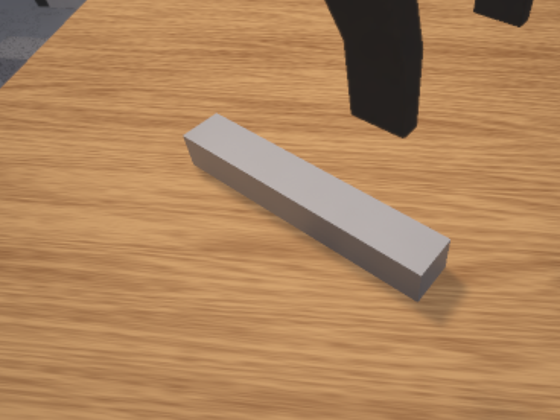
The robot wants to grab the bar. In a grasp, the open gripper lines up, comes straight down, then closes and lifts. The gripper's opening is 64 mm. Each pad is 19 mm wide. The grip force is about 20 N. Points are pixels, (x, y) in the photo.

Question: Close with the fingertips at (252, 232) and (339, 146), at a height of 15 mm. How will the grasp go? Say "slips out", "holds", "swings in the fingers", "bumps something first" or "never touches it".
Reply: holds
